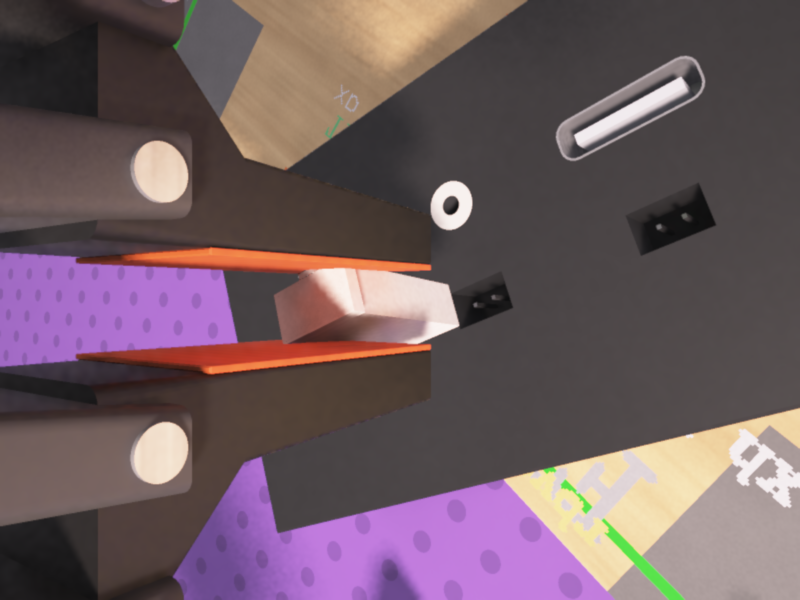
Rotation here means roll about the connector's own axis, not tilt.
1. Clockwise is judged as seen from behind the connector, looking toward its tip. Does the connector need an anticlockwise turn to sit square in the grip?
No
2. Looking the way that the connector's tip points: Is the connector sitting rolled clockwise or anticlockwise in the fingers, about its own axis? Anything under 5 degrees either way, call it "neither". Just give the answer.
Anticlockwise
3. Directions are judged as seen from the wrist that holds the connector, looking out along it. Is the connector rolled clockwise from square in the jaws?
No
